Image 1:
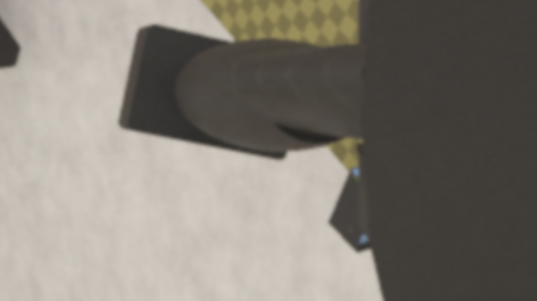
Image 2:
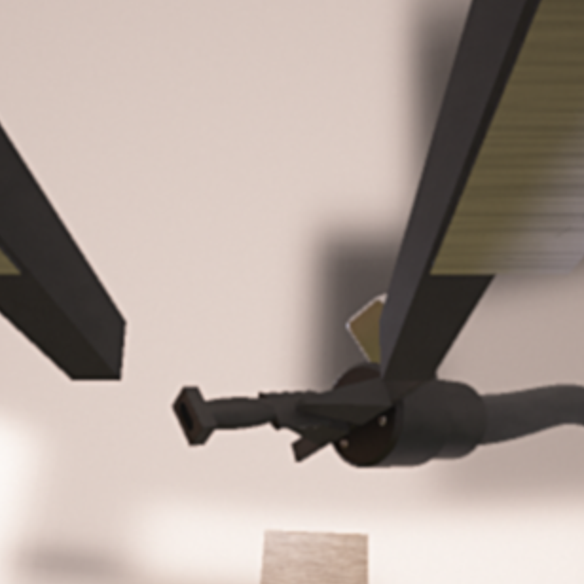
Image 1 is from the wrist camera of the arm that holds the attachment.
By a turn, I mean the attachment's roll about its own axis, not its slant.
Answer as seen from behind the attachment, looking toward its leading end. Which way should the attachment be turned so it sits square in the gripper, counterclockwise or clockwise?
Counterclockwise

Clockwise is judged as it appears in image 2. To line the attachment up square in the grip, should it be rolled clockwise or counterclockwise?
Clockwise

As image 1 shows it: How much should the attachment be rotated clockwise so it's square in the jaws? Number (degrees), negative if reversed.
-12

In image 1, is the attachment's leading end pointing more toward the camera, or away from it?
Away

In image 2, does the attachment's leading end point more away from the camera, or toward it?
Toward
